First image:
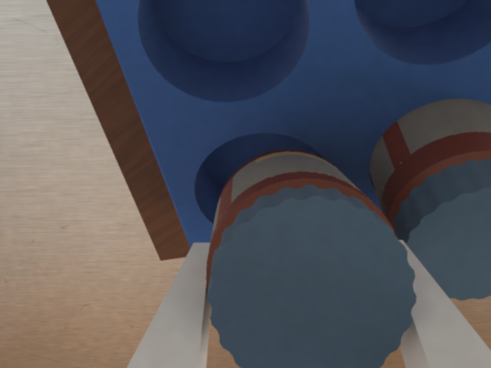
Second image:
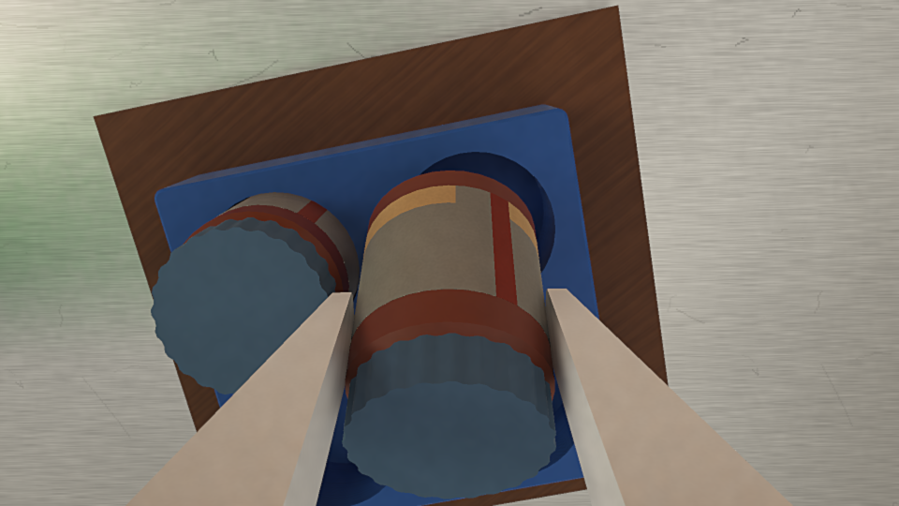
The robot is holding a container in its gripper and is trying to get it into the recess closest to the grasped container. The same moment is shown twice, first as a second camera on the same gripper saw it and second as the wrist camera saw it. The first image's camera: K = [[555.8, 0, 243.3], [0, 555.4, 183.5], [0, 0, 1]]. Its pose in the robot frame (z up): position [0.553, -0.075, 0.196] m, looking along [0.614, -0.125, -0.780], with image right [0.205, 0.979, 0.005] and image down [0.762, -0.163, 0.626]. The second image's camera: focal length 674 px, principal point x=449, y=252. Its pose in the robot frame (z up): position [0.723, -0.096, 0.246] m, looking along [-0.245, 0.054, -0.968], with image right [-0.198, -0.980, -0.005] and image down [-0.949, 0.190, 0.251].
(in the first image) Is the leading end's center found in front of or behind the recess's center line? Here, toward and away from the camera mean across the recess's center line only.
Behind
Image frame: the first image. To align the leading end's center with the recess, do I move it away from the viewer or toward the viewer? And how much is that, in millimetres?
2.6 mm toward
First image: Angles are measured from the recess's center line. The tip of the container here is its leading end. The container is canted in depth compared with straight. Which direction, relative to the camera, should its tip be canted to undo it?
Toward the camera
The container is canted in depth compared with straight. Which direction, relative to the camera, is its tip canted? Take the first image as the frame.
Away from the camera
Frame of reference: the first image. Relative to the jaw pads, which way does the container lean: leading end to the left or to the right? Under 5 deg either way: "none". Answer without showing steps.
none
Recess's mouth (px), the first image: x=263, y=190
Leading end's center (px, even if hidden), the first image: x=286, y=218
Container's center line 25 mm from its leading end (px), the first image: x=293, y=239
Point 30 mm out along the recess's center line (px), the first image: x=266, y=251
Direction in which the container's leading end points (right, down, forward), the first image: [-0.01, -0.19, 0.98]
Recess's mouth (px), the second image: x=475, y=231
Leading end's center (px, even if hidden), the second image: x=451, y=234
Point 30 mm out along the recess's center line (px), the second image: x=479, y=257
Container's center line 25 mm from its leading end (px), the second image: x=450, y=297
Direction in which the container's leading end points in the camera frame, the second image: [0.01, -0.67, 0.74]
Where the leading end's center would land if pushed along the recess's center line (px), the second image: x=451, y=225
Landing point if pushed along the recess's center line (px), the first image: x=284, y=194
